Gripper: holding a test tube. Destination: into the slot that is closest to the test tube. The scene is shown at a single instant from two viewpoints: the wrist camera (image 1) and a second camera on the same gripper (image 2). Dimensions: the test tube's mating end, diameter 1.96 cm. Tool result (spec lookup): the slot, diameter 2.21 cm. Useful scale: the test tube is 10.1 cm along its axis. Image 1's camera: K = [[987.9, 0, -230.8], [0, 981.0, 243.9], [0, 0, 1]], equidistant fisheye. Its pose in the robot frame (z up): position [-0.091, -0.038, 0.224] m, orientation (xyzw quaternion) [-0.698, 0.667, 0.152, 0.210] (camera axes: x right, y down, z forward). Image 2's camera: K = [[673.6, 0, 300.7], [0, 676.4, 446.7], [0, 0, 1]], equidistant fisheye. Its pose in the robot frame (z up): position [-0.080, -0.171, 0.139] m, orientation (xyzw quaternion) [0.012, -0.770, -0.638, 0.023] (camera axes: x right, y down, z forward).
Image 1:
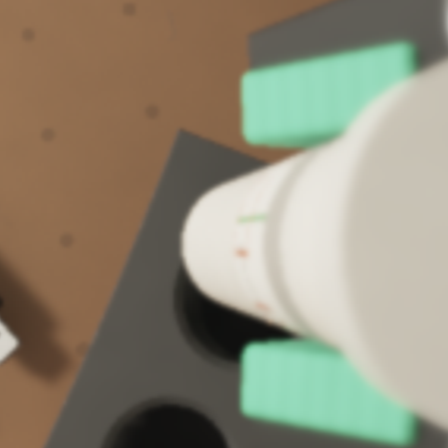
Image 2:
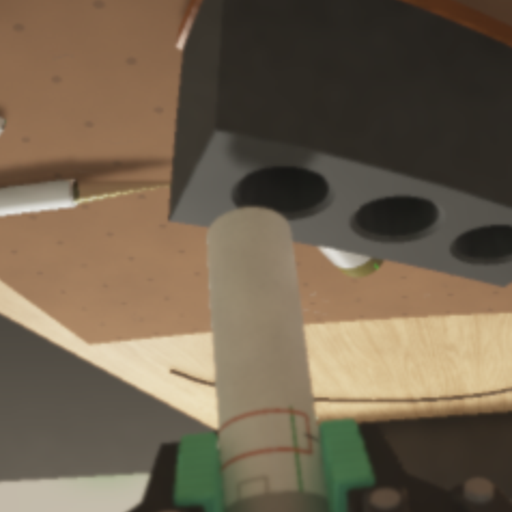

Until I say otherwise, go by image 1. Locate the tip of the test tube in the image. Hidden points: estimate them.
(242, 244)
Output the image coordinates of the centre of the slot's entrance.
(244, 298)
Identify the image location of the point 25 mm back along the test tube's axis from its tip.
(273, 244)
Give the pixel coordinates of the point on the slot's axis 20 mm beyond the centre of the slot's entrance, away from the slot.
(239, 293)
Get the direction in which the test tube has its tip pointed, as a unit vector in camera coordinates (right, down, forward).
[0.30, 0.00, 0.95]
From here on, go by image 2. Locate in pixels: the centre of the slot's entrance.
(283, 195)
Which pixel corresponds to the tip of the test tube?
(248, 233)
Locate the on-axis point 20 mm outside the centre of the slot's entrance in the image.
(284, 269)
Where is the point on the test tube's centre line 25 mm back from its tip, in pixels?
(257, 321)
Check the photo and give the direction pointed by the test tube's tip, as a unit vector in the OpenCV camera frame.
[-0.11, -0.92, 0.39]
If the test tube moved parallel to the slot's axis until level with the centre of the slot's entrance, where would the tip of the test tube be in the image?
(249, 195)
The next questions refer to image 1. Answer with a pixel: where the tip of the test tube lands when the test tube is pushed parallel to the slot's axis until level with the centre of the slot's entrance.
(244, 249)
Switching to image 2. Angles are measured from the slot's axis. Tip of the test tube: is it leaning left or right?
Left.
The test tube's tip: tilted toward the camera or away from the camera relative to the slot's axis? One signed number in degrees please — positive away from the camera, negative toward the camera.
+12
